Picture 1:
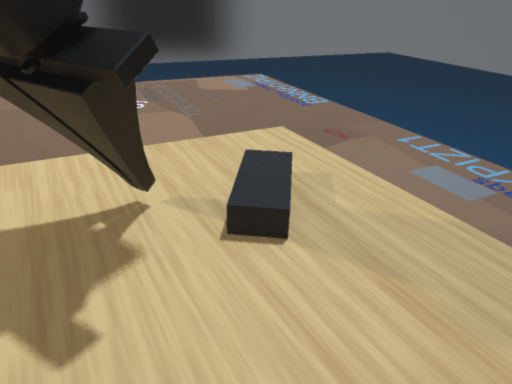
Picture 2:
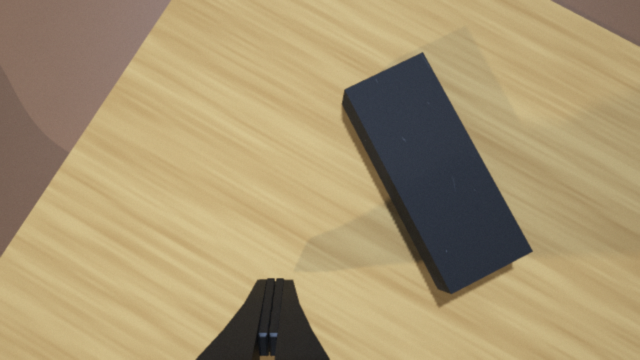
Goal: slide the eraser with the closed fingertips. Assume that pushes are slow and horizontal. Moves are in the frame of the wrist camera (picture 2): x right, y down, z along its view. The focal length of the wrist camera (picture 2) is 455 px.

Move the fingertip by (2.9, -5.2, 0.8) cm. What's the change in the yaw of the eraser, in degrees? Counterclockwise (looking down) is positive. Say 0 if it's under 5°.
-23

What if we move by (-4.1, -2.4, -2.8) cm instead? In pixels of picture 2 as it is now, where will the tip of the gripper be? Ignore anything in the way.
(57, 201)
